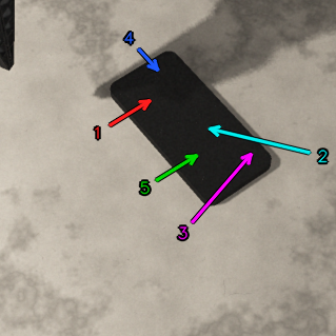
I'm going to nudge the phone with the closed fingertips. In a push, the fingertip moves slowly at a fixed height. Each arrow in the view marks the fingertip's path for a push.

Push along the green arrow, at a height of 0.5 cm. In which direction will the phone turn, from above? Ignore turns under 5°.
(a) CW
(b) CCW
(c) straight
b
